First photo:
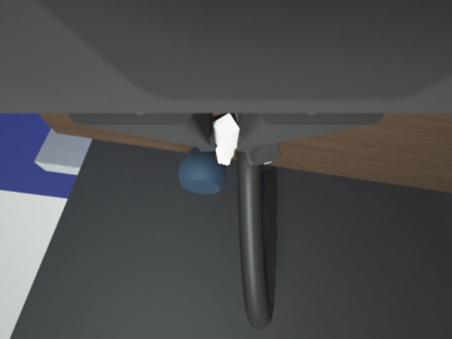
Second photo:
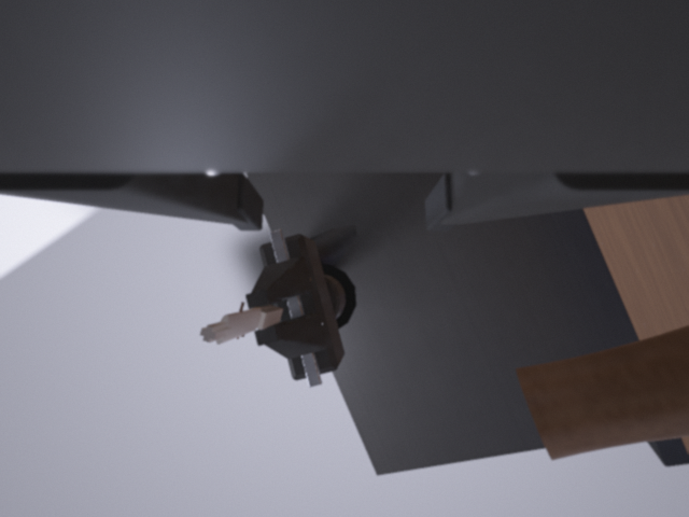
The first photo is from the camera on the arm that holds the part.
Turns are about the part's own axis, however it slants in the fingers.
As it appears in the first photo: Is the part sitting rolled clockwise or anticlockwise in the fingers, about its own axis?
anticlockwise
